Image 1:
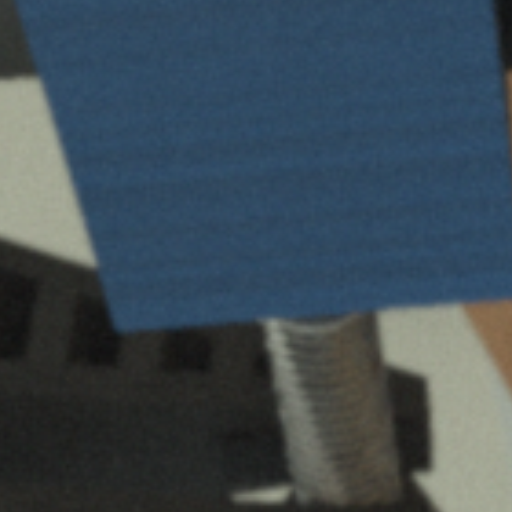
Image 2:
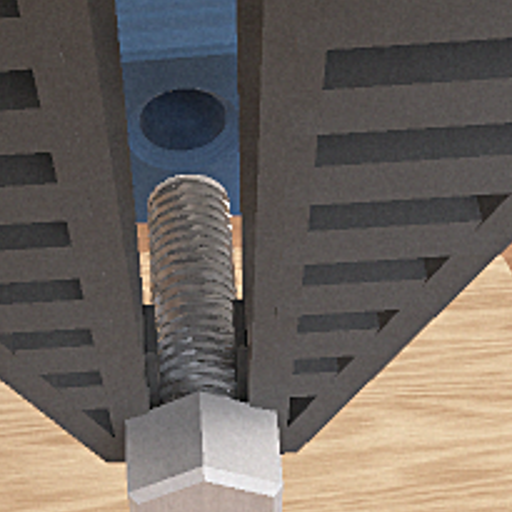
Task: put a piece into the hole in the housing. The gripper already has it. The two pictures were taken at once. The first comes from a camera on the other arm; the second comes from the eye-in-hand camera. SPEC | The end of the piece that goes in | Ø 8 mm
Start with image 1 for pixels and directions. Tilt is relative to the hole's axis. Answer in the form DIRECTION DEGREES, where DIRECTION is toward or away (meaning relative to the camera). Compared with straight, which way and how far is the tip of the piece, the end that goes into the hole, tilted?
toward 2

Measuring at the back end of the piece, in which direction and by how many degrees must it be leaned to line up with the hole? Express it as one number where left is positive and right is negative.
-2°

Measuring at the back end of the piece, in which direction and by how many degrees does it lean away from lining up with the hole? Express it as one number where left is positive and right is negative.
+2°
